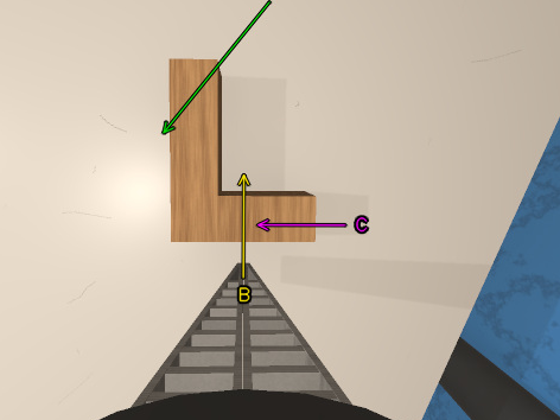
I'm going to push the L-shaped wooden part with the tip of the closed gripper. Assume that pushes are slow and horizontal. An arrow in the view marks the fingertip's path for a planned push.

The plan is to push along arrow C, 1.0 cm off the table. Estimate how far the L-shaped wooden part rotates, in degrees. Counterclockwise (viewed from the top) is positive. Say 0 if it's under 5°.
-14
